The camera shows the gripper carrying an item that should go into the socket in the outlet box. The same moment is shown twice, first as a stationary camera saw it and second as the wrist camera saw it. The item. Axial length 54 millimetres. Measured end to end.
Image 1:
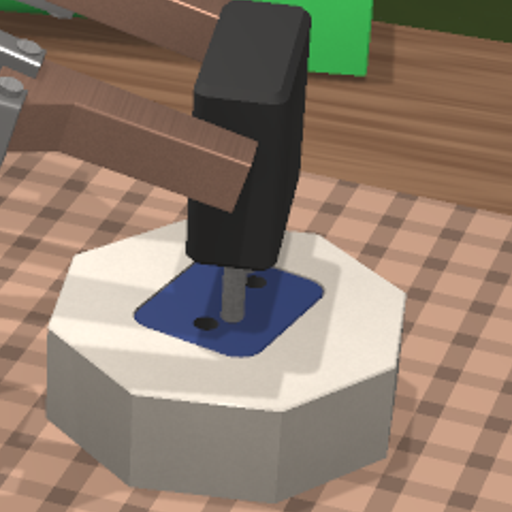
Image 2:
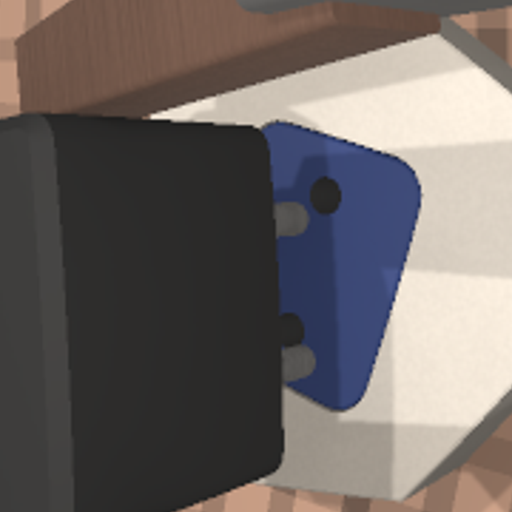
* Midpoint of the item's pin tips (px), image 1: (239, 293)
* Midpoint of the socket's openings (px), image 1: (230, 302)
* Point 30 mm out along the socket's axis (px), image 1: (238, 167)
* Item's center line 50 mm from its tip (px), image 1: (253, 64)
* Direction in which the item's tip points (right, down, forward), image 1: [-0.08, 0.84, 0.54]
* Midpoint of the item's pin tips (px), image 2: (301, 289)
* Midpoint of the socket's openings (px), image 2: (307, 264)
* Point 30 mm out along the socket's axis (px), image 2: (166, 282)
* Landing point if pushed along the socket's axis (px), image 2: (301, 289)
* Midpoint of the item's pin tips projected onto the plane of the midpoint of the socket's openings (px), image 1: (239, 294)

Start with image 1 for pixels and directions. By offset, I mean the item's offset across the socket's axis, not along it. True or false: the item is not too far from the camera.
False

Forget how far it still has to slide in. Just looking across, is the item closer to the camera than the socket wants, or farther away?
farther away

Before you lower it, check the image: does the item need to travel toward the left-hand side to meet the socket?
Yes

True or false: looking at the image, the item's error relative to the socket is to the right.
True

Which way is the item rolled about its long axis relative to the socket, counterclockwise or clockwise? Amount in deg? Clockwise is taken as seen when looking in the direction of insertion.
Counterclockwise, 22°

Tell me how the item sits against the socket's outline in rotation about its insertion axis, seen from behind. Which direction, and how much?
Counterclockwise, 22 degrees
